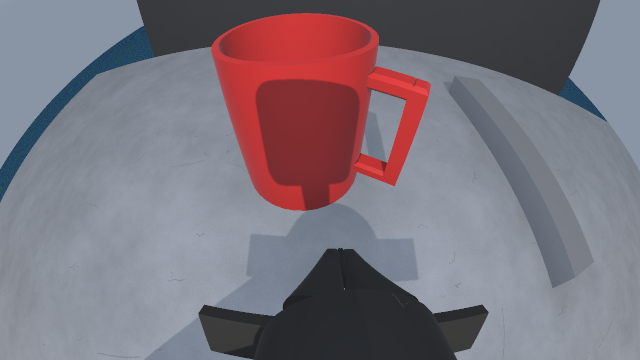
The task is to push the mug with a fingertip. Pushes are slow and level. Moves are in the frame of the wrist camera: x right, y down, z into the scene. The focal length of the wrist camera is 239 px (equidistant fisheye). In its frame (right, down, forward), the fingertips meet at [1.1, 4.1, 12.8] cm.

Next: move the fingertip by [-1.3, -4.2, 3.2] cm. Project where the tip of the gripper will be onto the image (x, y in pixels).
[317, 177]

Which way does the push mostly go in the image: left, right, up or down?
up

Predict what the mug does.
It slides along with almost no turn.
